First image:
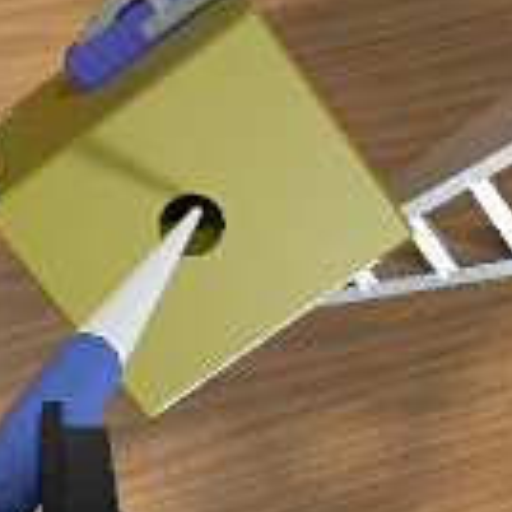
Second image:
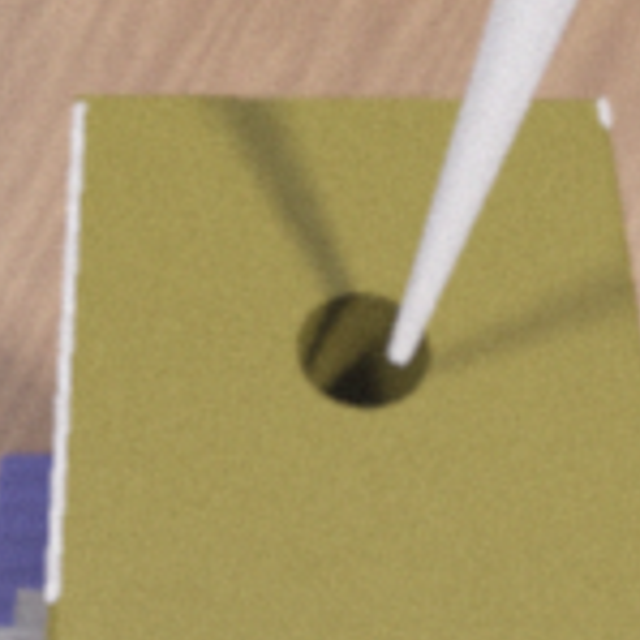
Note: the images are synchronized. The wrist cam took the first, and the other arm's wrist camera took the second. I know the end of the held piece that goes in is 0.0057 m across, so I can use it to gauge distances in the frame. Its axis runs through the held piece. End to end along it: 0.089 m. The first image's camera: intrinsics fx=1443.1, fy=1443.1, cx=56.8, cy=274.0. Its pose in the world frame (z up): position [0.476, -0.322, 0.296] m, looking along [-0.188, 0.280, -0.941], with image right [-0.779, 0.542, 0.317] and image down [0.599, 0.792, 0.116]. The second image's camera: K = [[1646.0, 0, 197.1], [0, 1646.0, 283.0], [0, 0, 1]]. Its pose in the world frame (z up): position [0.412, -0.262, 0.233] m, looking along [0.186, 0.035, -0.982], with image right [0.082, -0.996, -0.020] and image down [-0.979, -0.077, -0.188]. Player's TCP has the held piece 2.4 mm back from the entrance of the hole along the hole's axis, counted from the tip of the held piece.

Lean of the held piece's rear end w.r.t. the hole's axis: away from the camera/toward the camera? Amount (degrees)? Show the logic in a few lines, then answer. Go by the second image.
Leading end at (398, 354)
20 mm back along its center line: (505, 74)
If it were straight, that would be at (447, 143)
The difference has a component of 90.9 px away from the camera
At about 16.13 px/mm, that's 90.9 / 16.13 = 5.6 mm
Its rear end leans asin(5.6 / 20) = 16° that way, so its leading end points toward the camera
Answer: Away, 16°
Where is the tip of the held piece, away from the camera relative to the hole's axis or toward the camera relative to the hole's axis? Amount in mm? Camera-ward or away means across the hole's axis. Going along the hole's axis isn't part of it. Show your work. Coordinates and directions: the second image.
The second image: leading end at (398, 354), hole at (363, 349)
The first image: leading end at (196, 212), hole at (191, 225)
Let g be the gap along the axis, d the offset away from the second image's camera, and s the offset to the right in the second image
s ≈ 2.1 mm
In the second image it looks 0.1 mm out along the axis: 0.51 g + 0.86 d - 0.02 s = 0.1
In the first image it looks 1.0 mm across the axis (right is positive): -1.0 d - 0.09 s = 1.0
Solving: g = 2.3 mm, d = -1.2 mm
Answer: Toward, 1.2 mm
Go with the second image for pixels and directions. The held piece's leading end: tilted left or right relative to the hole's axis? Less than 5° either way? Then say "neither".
Left
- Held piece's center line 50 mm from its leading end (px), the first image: (78, 377)
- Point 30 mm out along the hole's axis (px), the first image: (220, 313)
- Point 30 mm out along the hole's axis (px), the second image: (429, 6)
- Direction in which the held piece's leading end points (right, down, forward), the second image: [-0.18, 0.72, 0.67]
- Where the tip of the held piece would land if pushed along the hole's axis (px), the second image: (394, 374)
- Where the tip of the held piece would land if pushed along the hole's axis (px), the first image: (194, 206)
